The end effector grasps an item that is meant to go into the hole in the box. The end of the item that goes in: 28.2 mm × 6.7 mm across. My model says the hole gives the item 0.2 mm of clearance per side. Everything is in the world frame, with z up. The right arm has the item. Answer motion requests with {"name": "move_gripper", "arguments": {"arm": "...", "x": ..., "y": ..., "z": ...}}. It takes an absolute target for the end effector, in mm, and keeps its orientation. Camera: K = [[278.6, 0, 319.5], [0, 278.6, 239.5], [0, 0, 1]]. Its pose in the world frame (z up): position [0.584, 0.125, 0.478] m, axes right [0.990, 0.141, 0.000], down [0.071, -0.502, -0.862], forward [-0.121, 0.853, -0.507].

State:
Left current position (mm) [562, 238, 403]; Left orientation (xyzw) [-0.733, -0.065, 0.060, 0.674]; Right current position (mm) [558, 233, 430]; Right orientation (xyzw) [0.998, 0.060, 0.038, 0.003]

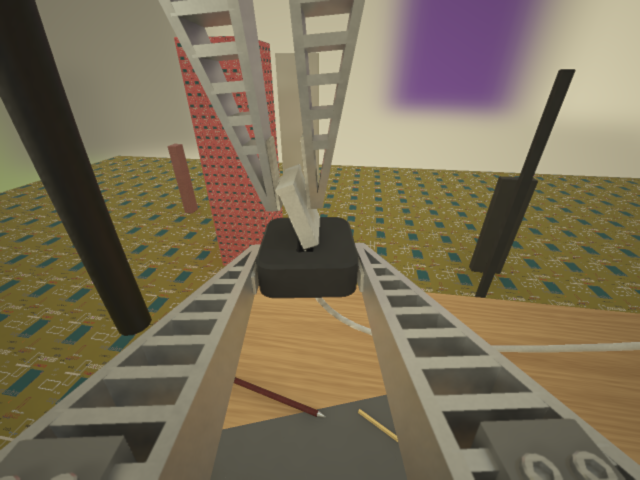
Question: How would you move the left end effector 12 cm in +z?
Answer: {"name": "move_gripper", "arguments": {"arm": "left", "x": 562, "y": 238, "z": 523}}
